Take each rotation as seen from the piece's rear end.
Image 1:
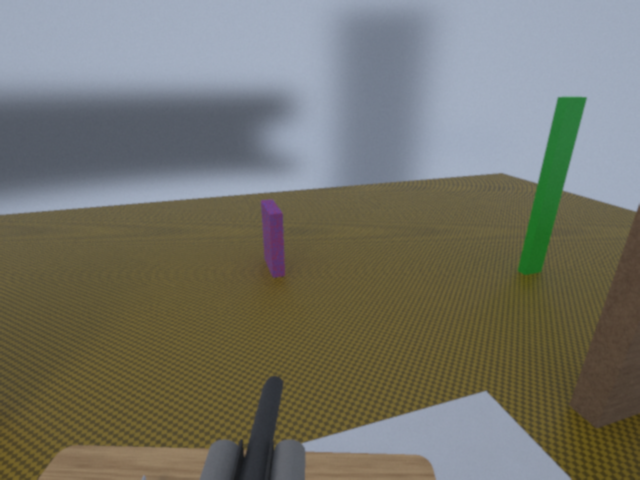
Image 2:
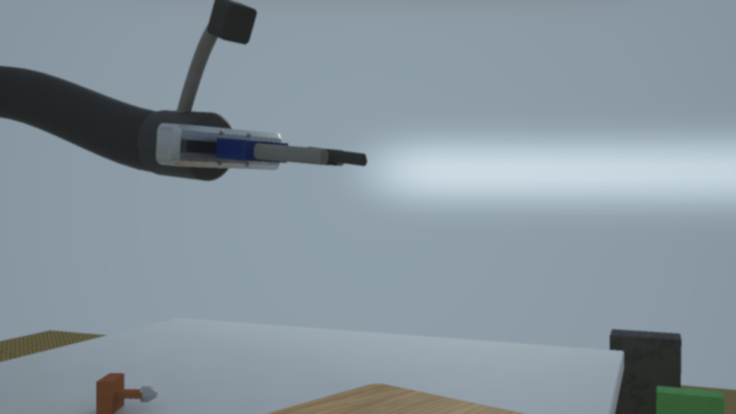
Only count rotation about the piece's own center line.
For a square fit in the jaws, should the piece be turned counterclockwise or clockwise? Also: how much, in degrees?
counterclockwise, 29°
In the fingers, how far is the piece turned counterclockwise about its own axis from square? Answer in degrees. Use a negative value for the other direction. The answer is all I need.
-29
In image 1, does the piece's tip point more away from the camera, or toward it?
away
